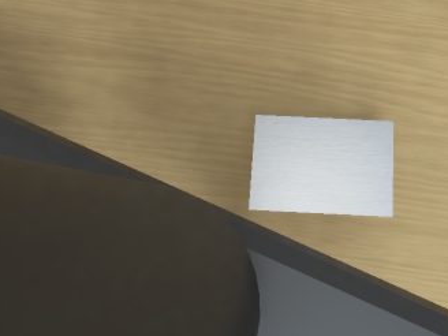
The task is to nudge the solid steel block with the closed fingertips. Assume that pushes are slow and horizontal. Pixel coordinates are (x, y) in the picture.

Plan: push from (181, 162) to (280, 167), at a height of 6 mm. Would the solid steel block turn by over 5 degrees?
No
